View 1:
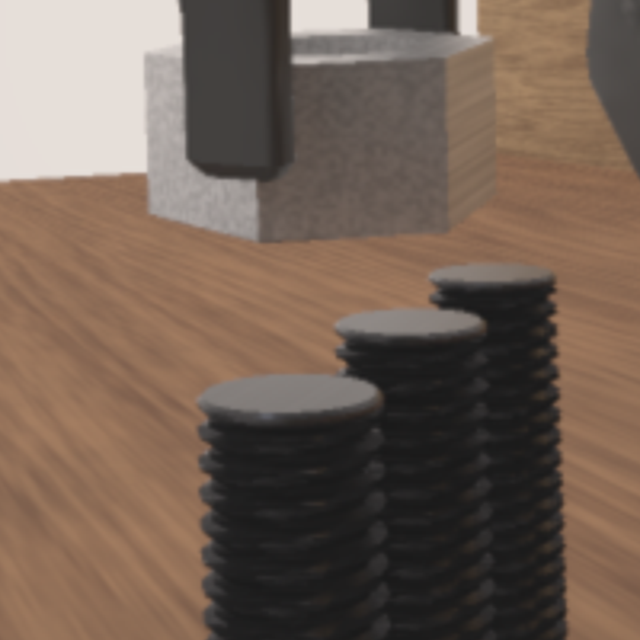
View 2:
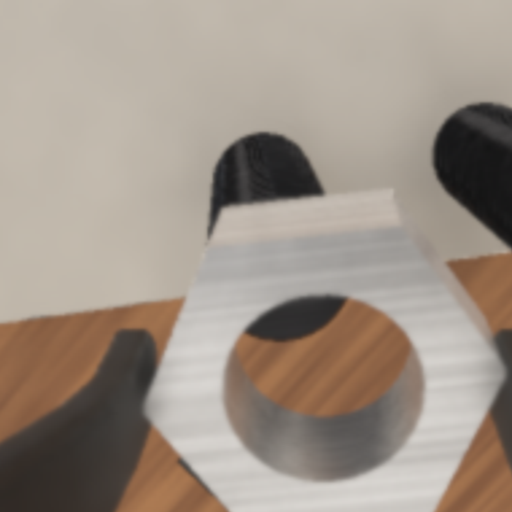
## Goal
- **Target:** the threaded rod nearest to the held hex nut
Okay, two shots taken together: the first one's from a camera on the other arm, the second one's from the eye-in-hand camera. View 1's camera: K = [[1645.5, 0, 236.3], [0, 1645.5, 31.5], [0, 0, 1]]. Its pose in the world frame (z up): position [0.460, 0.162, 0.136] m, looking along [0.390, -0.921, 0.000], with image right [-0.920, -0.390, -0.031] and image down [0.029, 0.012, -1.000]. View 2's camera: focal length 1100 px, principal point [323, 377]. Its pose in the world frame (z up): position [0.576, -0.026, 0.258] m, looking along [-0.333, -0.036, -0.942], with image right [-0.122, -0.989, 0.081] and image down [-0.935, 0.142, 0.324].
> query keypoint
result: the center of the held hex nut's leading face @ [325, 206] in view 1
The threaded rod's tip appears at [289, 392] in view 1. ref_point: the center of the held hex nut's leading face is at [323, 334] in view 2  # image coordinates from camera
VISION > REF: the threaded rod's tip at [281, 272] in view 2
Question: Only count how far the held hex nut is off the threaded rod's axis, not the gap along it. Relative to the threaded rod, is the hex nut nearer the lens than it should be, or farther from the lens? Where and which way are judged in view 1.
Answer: Farther

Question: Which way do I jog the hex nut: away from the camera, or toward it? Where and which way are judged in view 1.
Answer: toward

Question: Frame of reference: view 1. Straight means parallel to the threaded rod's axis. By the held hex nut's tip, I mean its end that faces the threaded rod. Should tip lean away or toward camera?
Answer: toward

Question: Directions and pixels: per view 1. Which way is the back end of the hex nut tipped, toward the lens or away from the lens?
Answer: Toward the lens

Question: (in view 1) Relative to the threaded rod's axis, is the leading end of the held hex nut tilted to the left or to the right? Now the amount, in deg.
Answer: 0°

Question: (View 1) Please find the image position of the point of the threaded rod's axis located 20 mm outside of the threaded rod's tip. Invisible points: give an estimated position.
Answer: [284, 231]

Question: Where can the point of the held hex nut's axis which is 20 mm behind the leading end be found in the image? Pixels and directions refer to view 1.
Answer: [321, 48]

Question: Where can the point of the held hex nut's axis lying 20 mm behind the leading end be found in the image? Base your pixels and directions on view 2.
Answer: [323, 390]

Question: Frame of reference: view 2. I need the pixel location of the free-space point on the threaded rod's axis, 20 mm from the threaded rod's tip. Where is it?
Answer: [287, 306]

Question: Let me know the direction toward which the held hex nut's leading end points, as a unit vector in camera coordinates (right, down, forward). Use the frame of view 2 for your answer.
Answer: [0.00, -0.37, 0.93]

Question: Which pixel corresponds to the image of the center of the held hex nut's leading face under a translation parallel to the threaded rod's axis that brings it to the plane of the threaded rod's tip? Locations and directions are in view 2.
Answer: [311, 293]

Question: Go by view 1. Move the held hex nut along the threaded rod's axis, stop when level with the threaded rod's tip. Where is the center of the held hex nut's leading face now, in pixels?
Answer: [330, 386]
